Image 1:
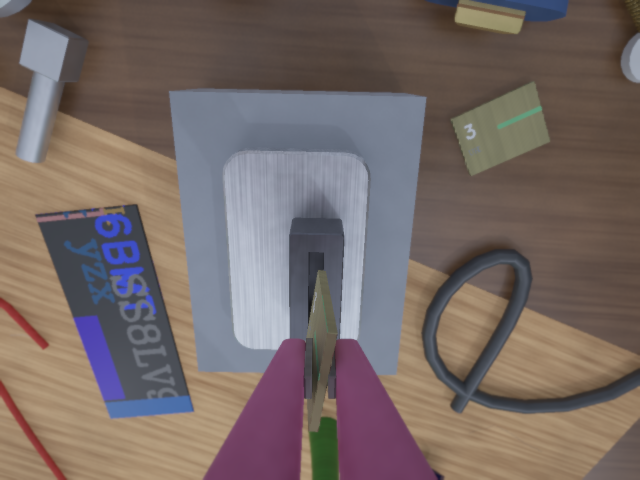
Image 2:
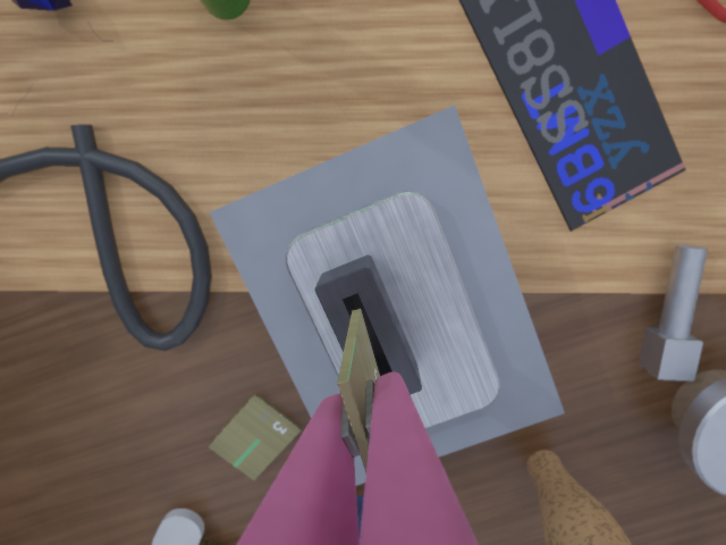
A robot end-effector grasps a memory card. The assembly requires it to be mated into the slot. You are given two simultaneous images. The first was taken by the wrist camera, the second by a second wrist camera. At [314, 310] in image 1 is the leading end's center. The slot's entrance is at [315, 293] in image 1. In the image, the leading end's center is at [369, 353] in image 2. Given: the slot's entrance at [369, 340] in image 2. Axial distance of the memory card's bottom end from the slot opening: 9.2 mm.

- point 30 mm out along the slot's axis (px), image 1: [314, 356]
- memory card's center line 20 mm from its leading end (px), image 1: [319, 351]
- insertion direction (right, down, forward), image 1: [0.00, -0.36, 0.93]
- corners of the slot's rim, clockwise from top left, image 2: [342, 299], [357, 292], [396, 380], [381, 385]
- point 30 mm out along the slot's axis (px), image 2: [367, 397]
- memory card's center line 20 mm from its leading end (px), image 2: [364, 401]
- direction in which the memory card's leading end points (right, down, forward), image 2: [0.06, -0.31, 0.95]
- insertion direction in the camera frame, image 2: [0.03, -0.24, 0.97]
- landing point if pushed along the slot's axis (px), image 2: [369, 339]
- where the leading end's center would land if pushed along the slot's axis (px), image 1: [315, 293]

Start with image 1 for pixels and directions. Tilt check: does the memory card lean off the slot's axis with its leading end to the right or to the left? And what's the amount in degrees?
3° left

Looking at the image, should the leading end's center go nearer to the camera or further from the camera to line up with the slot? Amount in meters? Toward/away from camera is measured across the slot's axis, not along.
0.0003 m nearer

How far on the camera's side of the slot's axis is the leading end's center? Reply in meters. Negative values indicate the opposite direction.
-0.0003

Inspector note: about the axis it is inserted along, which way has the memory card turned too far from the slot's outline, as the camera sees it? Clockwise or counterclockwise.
clockwise

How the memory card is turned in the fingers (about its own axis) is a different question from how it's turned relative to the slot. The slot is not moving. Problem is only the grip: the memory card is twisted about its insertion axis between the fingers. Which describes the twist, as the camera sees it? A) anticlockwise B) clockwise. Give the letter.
B

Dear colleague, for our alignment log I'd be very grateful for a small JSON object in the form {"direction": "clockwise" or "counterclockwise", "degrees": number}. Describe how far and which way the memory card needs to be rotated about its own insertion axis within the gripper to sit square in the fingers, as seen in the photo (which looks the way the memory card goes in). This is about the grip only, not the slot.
{"direction": "counterclockwise", "degrees": 9}

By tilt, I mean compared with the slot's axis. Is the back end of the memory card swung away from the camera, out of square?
No

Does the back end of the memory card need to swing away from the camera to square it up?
Yes

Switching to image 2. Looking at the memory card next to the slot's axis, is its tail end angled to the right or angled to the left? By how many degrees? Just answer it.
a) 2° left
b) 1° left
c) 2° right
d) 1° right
a

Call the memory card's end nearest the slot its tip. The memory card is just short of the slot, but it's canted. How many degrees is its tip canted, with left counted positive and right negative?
-2°
